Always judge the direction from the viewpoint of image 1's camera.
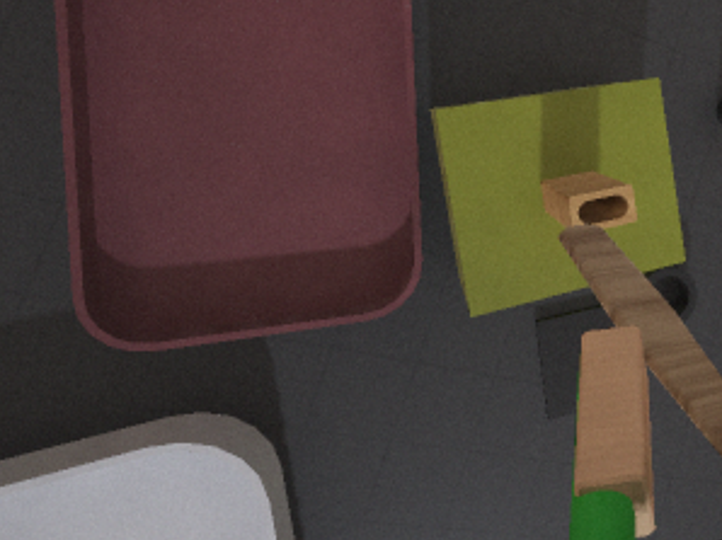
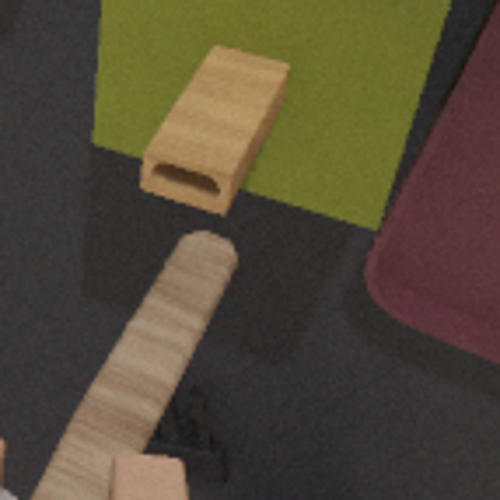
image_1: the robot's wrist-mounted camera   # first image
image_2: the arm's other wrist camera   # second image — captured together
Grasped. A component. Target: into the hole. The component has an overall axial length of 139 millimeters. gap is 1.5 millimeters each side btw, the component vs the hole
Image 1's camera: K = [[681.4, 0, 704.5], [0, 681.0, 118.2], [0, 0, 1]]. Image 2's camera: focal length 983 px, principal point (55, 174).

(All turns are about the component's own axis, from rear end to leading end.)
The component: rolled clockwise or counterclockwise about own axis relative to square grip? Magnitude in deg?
Clockwise, 6°
